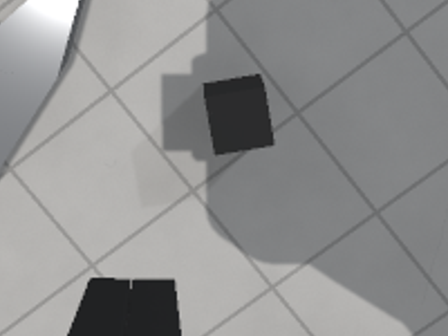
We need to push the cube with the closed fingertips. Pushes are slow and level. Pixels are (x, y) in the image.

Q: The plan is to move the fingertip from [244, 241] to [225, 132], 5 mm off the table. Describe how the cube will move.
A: It slides, and turns clockwise by about 10° (seen from above).
